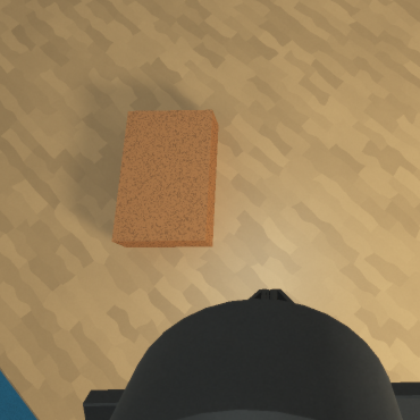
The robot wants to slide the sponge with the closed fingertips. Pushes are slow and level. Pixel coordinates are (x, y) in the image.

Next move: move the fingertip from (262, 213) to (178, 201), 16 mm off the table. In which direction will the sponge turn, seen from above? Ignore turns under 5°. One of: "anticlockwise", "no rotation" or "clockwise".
clockwise
